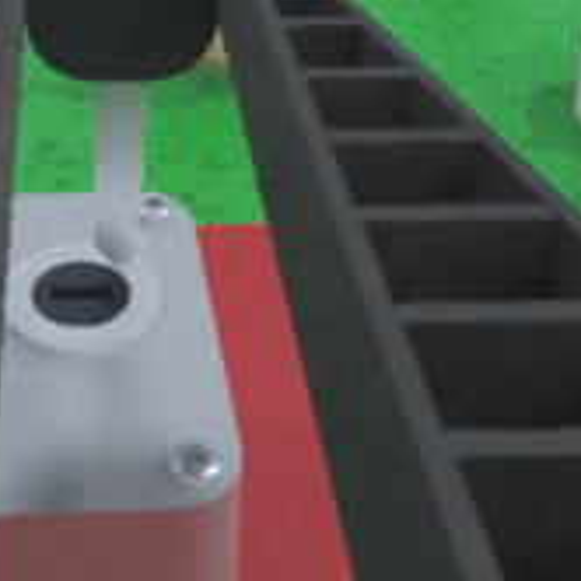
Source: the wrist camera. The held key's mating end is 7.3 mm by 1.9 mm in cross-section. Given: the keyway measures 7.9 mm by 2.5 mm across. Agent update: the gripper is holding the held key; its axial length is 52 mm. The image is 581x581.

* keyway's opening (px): (80, 293)
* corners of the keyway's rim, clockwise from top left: (50, 288), (110, 286), (111, 298), (51, 300)
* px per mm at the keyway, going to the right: 7.6
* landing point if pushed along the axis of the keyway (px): (121, 267)

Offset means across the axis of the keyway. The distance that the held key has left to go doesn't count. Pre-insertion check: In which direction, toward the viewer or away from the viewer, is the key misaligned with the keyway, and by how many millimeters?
Away from the viewer, 5.4 mm

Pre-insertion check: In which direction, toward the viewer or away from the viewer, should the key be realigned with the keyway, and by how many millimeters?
Toward the viewer, 5.4 mm

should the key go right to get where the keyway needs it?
no
